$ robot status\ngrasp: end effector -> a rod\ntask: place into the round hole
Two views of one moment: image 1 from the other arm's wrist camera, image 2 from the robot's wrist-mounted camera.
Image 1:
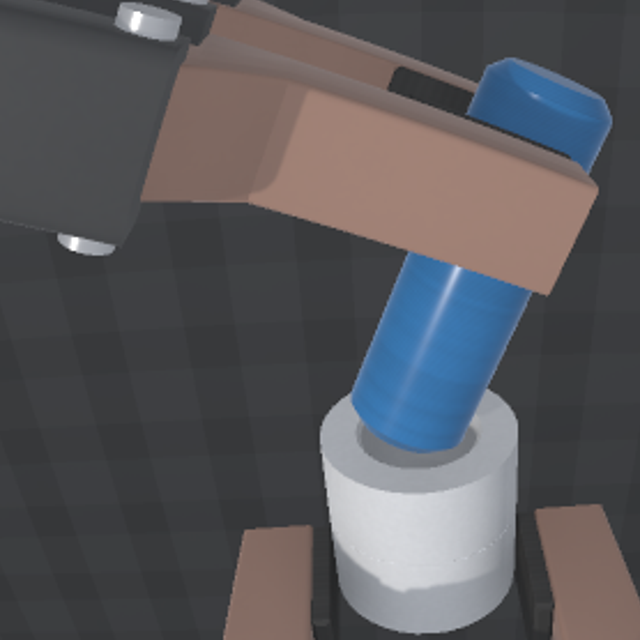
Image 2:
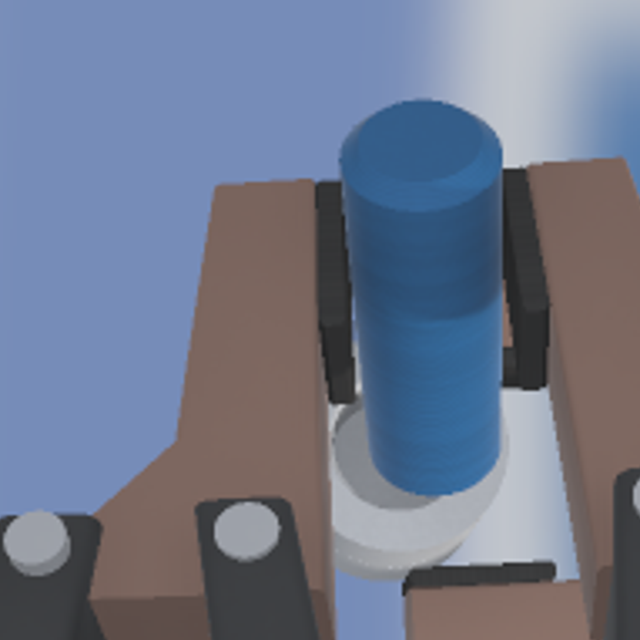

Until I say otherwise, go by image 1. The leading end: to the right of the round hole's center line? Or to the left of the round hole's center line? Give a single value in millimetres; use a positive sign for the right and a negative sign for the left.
-1.9
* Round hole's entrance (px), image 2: (398, 441)
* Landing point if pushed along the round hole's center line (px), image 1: (403, 448)
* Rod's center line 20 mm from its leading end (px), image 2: (429, 327)

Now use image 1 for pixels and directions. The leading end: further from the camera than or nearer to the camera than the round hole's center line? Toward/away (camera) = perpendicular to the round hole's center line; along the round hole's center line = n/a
Nearer

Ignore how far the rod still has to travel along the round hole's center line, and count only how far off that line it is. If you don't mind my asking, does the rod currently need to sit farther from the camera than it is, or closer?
farther
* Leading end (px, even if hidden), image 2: (435, 451)
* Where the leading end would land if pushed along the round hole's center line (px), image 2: (432, 458)
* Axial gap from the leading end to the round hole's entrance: 3.2 mm
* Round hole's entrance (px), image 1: (418, 429)
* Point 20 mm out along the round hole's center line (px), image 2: (414, 392)

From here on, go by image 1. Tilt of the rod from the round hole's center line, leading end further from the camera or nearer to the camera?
Nearer
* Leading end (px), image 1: (402, 426)
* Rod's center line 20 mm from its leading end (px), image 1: (467, 277)

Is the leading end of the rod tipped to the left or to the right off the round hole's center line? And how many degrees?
Left, 24°

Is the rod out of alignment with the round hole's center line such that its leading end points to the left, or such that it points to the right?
Left
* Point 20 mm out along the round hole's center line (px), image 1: (411, 285)
